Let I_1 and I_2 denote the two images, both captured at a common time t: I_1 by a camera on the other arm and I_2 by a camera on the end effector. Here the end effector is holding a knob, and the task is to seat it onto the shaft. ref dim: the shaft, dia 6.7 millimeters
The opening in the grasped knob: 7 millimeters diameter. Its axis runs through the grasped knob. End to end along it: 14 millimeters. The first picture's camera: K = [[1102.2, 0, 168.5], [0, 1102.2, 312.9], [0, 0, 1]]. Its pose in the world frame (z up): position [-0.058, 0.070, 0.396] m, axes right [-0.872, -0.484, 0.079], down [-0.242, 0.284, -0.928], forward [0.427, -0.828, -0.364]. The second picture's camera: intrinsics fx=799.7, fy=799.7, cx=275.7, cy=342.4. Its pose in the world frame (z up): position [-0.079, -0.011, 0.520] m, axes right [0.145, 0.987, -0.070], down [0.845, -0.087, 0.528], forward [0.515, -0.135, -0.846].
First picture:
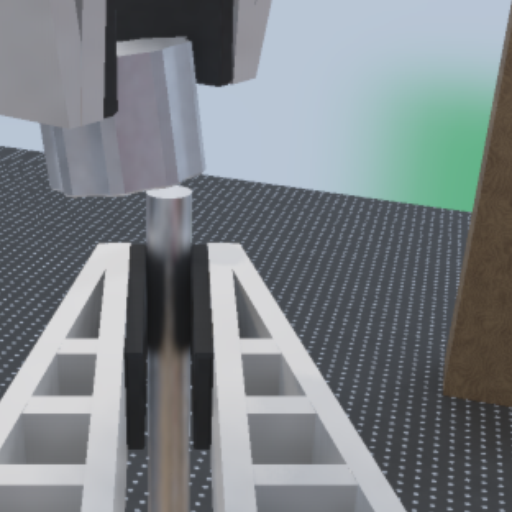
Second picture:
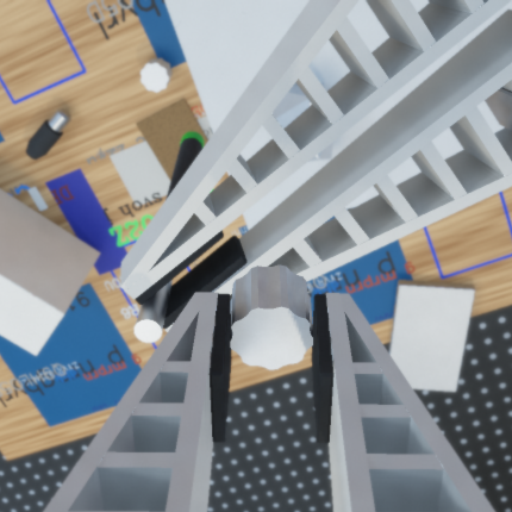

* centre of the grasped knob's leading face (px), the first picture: [128, 178]
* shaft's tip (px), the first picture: [169, 191]
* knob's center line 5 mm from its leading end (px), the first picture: [122, 134]
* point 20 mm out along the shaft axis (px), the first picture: [169, 53]
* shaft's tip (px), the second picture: [148, 331]
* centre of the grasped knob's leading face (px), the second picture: [270, 295]
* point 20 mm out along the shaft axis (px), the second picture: [136, 380]
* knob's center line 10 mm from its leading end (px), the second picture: [271, 325]
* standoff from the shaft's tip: 0.012 m
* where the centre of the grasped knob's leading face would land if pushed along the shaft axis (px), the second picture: [270, 268]
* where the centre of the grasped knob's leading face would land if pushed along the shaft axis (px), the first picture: [130, 277]
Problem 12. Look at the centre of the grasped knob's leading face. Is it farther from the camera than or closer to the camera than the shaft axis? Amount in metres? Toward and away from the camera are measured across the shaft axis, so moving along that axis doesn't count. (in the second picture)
closer, 0.022 m
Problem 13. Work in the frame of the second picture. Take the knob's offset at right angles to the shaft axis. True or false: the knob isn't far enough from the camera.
True
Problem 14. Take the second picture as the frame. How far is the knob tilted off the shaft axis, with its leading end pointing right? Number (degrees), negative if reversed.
-2.6
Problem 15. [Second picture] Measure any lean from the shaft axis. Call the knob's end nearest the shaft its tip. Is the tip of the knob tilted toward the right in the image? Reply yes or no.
no
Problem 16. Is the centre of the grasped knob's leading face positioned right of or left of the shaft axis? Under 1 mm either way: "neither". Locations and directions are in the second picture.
right
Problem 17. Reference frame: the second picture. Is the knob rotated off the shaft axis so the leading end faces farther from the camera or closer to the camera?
closer
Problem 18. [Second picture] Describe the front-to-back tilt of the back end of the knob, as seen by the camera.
Leaning away from the camera
